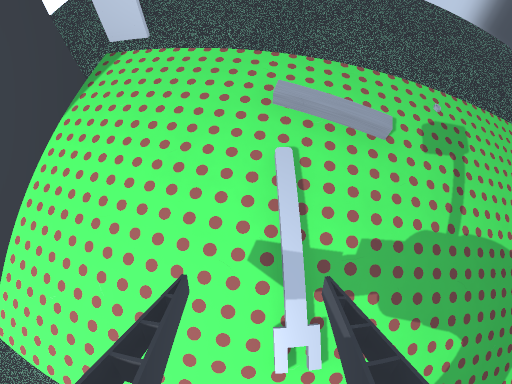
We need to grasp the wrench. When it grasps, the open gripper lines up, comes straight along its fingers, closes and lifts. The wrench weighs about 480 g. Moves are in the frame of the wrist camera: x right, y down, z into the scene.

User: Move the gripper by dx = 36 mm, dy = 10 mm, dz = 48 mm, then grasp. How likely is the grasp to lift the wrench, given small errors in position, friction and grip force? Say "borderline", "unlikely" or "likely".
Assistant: borderline
